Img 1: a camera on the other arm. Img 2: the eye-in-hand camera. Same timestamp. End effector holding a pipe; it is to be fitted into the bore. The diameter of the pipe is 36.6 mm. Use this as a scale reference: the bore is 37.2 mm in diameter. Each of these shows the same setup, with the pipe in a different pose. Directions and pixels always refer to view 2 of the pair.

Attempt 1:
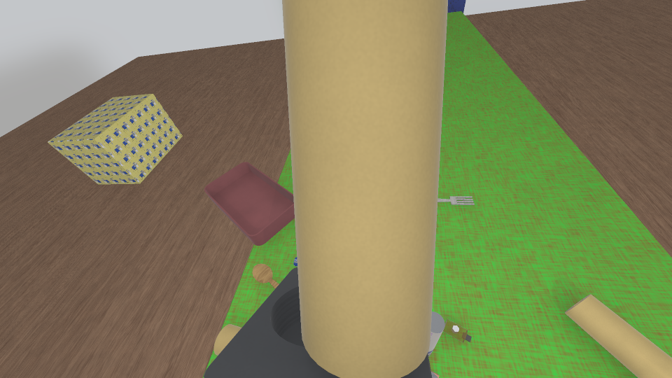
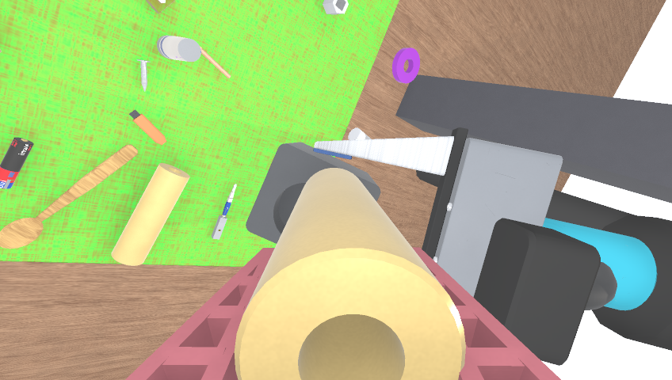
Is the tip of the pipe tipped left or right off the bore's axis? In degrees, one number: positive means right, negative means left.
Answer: -2.5
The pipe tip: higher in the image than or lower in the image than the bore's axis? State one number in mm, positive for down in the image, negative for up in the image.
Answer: -9.3
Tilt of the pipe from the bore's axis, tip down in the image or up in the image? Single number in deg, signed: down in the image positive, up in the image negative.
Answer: -0.1
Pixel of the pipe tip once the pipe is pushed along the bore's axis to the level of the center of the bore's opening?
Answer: (334, 199)

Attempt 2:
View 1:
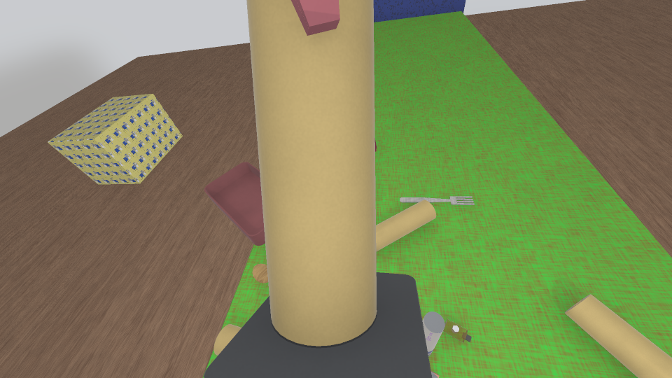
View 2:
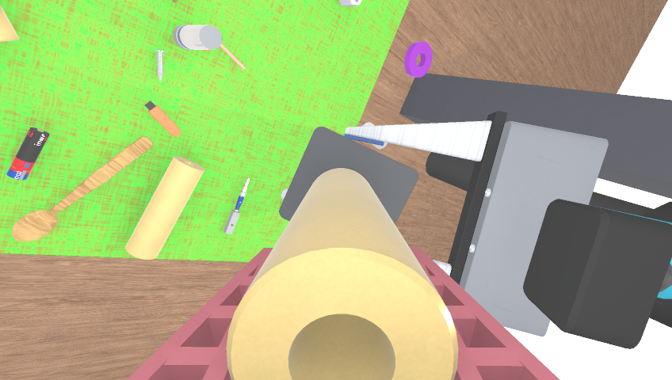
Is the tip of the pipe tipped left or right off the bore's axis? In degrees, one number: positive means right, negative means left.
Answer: 0.0
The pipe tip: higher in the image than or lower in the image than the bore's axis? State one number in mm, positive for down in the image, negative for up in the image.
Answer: 0.0
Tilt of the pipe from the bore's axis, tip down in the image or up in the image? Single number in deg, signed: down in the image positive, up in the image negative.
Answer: 0.0
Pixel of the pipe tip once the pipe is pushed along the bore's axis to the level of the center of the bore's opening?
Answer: (340, 200)
